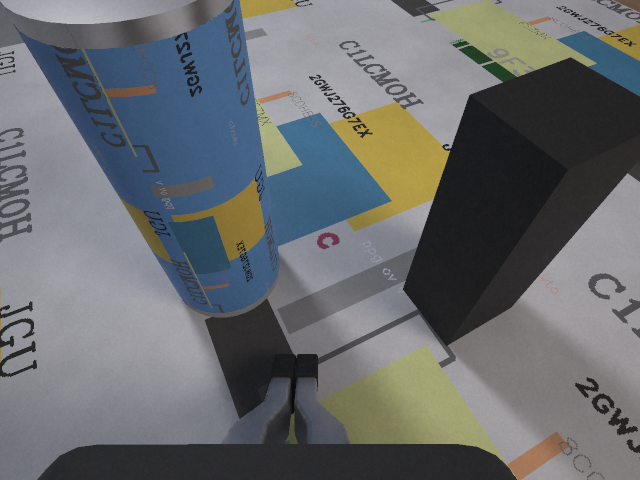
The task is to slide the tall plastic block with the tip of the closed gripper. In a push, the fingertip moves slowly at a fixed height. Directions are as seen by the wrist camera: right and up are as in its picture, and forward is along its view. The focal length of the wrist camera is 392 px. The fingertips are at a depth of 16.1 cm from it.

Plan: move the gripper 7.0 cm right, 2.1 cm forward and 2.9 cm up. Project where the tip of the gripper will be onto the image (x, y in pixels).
(449, 294)

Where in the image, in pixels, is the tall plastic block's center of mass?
(496, 230)

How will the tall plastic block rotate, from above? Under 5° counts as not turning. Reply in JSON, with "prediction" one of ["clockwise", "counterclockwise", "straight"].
{"prediction": "straight"}

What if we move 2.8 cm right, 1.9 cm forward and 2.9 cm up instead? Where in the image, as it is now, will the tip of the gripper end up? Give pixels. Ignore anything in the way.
(360, 295)

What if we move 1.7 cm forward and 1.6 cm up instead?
(298, 325)
